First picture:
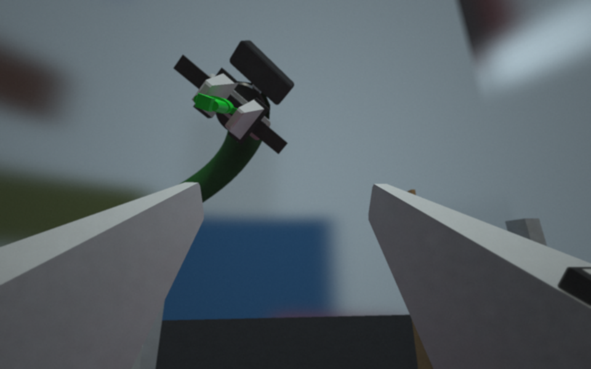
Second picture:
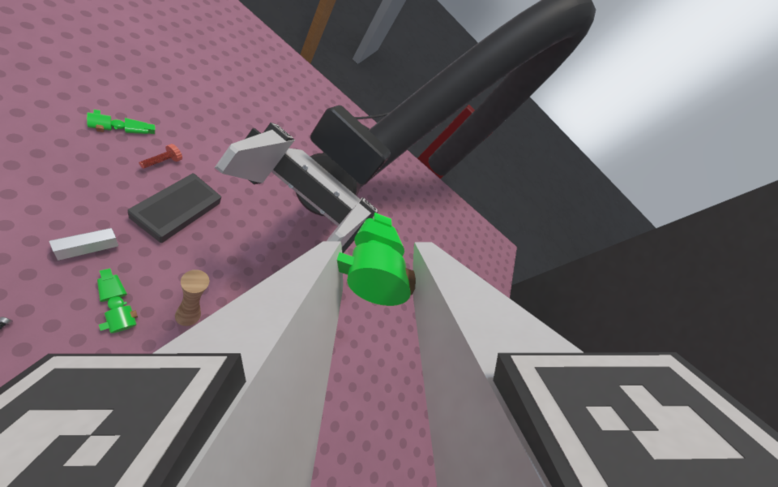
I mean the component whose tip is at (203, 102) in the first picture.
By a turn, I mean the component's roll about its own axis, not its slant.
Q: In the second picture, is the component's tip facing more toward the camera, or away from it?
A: away
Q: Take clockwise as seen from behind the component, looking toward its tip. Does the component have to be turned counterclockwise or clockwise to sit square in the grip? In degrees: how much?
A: counterclockwise, 20.7°
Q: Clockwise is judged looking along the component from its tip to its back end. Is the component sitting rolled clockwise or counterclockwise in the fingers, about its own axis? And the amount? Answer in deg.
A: counterclockwise, 20.7°
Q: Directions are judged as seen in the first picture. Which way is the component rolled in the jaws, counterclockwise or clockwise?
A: counterclockwise
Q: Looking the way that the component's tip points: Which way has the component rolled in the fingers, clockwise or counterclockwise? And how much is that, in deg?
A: clockwise, 20.7°
